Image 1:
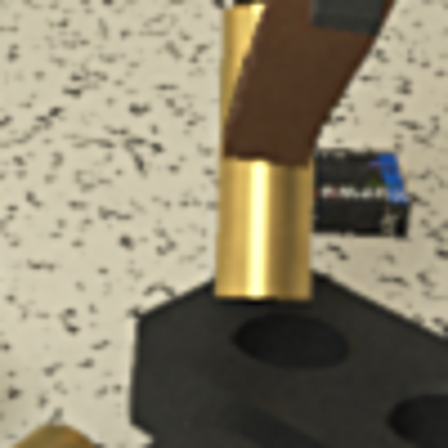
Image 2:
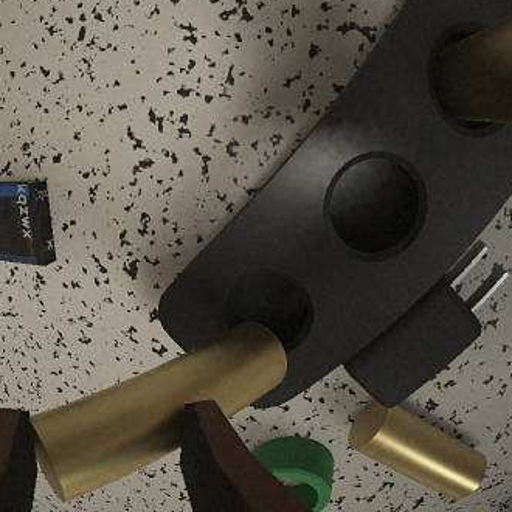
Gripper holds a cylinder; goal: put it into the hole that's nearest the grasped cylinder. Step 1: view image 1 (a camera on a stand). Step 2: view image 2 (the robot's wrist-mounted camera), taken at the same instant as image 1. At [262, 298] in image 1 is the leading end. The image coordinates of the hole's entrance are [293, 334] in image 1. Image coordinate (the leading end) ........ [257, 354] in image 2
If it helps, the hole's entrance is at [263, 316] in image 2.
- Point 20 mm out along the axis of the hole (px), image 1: [304, 254]
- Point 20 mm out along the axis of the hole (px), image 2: [251, 353]
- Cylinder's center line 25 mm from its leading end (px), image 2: [187, 396]
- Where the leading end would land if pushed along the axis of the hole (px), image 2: [262, 339]
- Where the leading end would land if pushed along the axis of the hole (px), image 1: [258, 332]

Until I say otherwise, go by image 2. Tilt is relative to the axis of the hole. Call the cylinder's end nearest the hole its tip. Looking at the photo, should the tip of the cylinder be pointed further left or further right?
It should be pointed further left.

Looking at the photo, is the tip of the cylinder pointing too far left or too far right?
It's pointing too far right.

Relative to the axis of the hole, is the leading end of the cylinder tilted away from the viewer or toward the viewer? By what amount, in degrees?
9 deg toward

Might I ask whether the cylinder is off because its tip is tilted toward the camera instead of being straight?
Yes

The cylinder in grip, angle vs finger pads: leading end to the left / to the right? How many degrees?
63 deg right

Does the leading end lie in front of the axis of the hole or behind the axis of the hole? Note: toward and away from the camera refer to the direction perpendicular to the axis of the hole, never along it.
Behind

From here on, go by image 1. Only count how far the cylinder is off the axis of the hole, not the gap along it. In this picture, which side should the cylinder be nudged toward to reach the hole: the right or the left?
It should be nudged toward the right.

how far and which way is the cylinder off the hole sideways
7.6 mm left
